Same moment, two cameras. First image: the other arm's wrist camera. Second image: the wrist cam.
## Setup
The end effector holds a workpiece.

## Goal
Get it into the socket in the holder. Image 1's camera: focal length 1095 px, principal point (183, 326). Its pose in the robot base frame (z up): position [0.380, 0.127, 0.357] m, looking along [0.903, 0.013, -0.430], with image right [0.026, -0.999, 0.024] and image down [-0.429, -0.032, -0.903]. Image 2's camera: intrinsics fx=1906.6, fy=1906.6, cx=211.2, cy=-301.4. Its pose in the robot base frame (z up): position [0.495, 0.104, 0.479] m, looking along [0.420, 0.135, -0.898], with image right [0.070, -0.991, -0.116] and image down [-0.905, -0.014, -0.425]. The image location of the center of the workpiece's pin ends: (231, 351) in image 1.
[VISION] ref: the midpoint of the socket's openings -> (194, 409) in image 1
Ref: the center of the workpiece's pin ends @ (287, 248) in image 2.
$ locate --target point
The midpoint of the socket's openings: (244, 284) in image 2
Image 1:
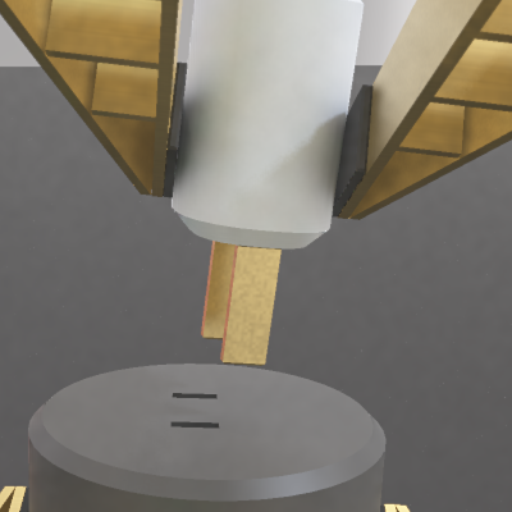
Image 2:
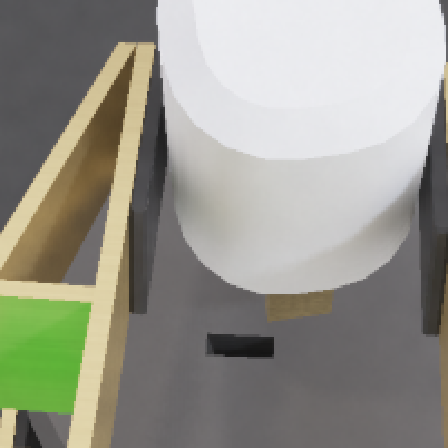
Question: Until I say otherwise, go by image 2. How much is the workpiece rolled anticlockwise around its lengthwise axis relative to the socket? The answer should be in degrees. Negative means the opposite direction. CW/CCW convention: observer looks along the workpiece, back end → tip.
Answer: 12

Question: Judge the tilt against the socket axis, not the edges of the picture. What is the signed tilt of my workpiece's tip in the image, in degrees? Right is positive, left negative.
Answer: -5°

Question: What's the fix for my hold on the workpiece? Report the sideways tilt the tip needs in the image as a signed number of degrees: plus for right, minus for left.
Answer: 5°

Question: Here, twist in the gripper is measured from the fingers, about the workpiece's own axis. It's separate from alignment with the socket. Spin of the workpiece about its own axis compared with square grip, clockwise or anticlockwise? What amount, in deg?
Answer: 12° anticlockwise
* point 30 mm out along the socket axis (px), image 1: (201, 212)
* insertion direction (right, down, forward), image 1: [-0.03, 0.96, 0.27]
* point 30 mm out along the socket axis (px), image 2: (215, 178)
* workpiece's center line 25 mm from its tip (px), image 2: (293, 151)
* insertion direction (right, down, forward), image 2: [0.10, 0.57, 0.81]
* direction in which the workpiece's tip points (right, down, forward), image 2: [0.01, 0.58, 0.81]
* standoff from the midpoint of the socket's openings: 0.91 cm
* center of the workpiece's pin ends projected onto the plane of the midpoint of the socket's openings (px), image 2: (294, 278)
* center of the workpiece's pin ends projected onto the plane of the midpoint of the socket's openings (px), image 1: (229, 408)

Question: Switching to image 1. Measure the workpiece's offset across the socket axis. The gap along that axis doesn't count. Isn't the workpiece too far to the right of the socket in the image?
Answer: Yes

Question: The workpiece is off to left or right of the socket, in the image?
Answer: Right
